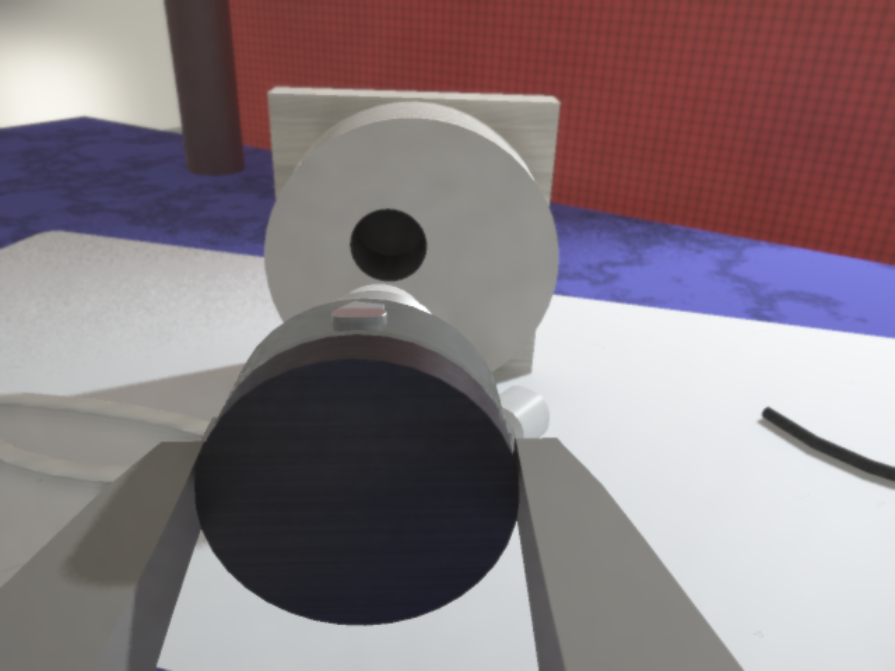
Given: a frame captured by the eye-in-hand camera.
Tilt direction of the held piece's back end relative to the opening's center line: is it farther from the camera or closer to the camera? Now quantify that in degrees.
closer, 4°
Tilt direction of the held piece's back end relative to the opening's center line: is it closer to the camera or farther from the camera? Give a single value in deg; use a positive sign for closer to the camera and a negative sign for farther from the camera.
4
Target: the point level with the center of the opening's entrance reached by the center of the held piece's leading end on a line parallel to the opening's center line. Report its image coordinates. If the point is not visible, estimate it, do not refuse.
(388, 245)
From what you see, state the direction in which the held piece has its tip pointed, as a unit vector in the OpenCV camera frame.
[-0.04, -0.40, 0.92]
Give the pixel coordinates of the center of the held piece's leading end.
(380, 320)
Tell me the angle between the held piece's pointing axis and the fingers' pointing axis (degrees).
7°
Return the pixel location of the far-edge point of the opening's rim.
(384, 281)
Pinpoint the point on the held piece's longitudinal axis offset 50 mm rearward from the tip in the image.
(371, 403)
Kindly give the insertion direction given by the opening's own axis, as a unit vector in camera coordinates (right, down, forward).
[-0.04, -0.45, 0.89]
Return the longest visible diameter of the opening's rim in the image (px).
77 px
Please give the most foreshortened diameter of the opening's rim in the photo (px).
72 px
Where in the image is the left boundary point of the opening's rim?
(350, 241)
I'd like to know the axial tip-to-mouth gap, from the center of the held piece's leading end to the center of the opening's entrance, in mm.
65.3 mm
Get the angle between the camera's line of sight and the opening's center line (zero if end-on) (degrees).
20°
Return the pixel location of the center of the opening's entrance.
(388, 246)
